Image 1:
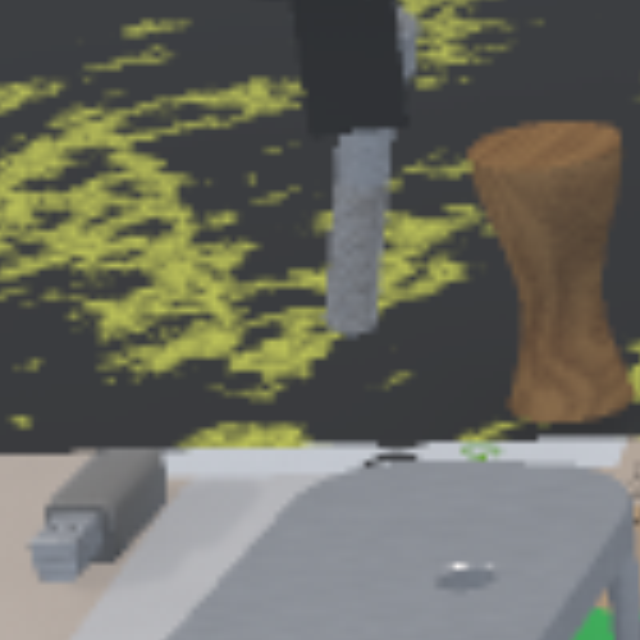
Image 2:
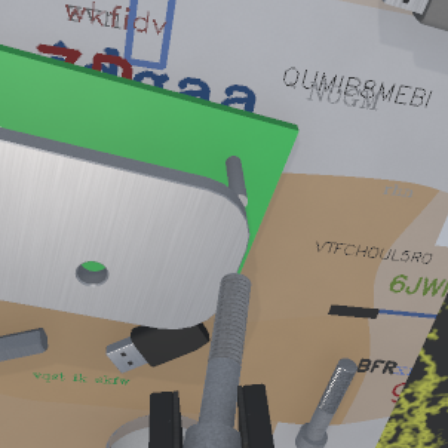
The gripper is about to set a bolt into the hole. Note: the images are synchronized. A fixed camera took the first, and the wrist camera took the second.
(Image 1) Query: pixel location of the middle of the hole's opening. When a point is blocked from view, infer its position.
(467, 576)
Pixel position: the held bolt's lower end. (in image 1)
(350, 322)
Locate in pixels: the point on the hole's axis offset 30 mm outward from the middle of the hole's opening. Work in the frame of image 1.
(442, 378)
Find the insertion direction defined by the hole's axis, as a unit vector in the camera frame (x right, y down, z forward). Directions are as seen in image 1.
[0.11, 0.92, 0.37]
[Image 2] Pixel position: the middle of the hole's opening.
(92, 274)
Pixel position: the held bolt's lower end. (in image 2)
(236, 282)
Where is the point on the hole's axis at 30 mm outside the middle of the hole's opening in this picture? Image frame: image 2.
(81, 347)
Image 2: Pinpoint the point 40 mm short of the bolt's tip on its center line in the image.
(215, 426)
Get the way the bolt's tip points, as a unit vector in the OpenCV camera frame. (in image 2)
[0.09, -0.71, 0.69]
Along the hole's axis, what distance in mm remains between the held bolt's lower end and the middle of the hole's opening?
25.3 mm
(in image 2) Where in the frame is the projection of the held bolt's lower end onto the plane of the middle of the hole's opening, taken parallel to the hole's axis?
(228, 225)
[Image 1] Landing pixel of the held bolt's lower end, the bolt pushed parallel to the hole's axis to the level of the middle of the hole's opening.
(370, 478)
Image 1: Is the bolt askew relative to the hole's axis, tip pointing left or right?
left
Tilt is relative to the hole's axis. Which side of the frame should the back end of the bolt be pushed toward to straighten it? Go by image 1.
Left
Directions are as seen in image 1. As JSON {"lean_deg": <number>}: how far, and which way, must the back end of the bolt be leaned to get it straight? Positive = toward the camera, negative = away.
{"lean_deg": -12}
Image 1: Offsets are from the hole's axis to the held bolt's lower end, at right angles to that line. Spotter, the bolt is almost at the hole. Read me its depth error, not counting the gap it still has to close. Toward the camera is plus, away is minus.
-41.0 mm
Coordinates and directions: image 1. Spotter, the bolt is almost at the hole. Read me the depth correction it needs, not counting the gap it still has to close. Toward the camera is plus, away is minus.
+41.0 mm
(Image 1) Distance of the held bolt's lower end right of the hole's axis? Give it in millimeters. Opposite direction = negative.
-12.2
